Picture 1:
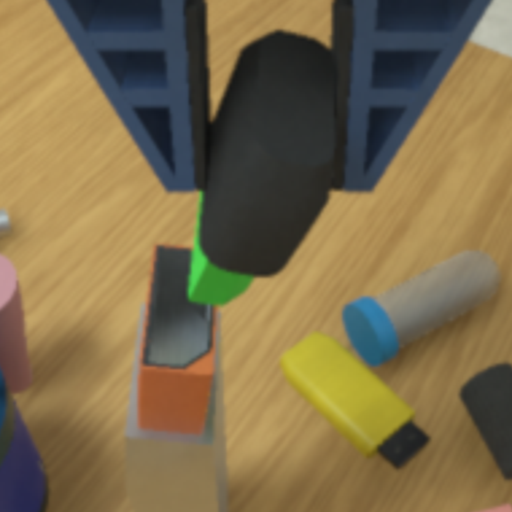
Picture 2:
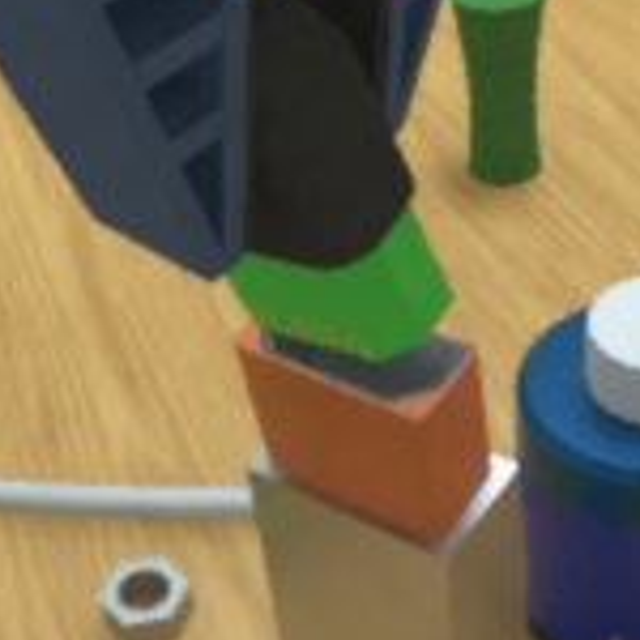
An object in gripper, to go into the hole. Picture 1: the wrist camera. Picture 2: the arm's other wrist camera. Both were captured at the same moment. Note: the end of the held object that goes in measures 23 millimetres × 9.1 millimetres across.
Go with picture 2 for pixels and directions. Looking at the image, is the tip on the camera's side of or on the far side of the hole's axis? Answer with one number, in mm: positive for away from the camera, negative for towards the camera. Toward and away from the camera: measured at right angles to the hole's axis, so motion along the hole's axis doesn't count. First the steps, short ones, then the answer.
Picture 2: tip at (340, 310), hole at (352, 344)
Picture 1: tip at (221, 242), hole at (181, 305)
Let g be the gap along the axis, d the offset away from picture 2's camera, and s the offset to the right in picture 2
s ≈ -0.4 mm
In picture 2 it looks 3.6 mm out along the axis: 0.71 g + 0.71 d = 3.6
In picture 1 it looks 10.8 mm out along the axis: 0.58 g - 0.57 d + 0.58 s = 10.8
Solving: g = 12.1 mm, d = -7.0 mm
Answer: -7.0
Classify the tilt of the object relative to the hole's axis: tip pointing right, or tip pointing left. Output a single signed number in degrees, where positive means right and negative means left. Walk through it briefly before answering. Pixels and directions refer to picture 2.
Tip at (340, 310)
20 mm back along its center line: (259, 169)
If it were straight, that would be at (305, 154)
The difference has a component of 48.5 px left
At about 10.98 px/mm, that's 48.5 / 10.98 = 4.4 mm
Its tail end leans asin(4.4 / 20) = 13° that way, so its tip points right
Answer: 13
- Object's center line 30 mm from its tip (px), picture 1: (276, 133)
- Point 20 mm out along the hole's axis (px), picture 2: (321, 207)
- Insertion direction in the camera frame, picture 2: [0.20, 0.80, 0.57]
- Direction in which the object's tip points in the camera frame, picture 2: [0.41, 0.73, 0.55]
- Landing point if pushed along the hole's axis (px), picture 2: (358, 391)
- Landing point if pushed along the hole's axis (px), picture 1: (215, 287)
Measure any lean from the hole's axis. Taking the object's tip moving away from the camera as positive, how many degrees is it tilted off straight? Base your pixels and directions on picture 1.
9°
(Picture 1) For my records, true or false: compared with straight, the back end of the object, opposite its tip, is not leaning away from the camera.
True
